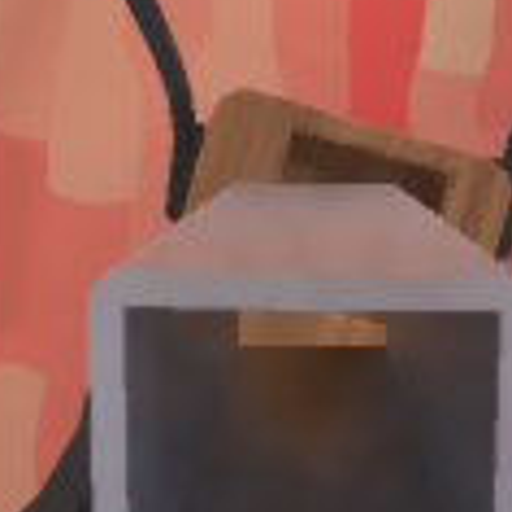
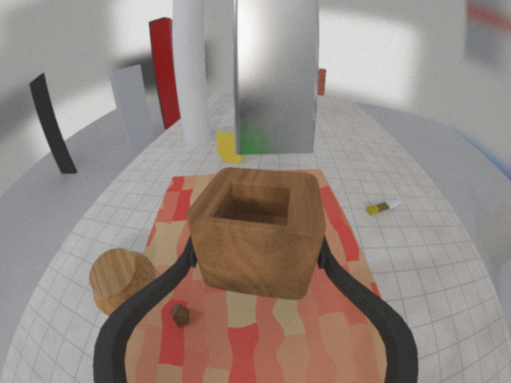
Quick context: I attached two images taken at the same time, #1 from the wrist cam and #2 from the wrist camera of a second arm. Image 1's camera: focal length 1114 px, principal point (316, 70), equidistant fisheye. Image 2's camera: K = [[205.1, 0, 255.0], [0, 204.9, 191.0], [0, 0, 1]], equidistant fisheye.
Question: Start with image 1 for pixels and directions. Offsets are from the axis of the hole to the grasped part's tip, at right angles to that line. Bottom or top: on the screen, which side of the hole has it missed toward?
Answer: bottom

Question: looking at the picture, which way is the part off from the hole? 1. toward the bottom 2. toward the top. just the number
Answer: 1

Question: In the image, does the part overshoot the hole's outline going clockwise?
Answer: No.

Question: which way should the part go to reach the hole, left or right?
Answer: right

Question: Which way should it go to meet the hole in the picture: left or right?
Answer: Right

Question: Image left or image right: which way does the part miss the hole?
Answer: Image left
